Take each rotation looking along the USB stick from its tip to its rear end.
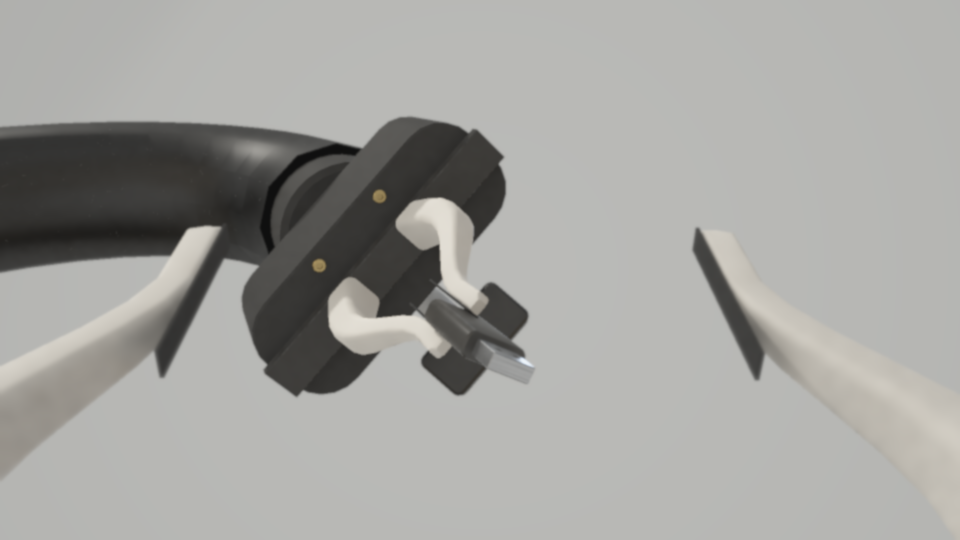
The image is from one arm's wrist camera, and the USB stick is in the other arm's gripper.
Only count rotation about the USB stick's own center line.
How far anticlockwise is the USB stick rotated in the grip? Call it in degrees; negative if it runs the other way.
16.8
